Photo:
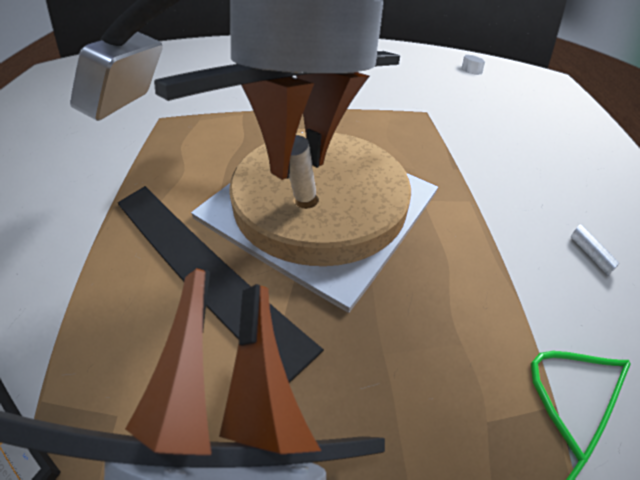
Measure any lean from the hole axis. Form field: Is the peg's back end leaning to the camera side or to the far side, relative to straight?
The back end leans 16.4° to the camera side.
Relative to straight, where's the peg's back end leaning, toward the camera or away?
It's leaning toward the camera.
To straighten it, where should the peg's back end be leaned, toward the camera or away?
It should be leaned away from the camera.
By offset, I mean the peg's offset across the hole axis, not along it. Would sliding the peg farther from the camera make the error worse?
No
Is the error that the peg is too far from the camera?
No
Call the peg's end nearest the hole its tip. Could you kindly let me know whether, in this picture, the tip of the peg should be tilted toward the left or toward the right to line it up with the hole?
The tip should be tilted toward the left.
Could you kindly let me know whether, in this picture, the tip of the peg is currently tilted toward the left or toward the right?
The tip is tilted toward the right.
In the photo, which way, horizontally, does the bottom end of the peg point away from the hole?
Right
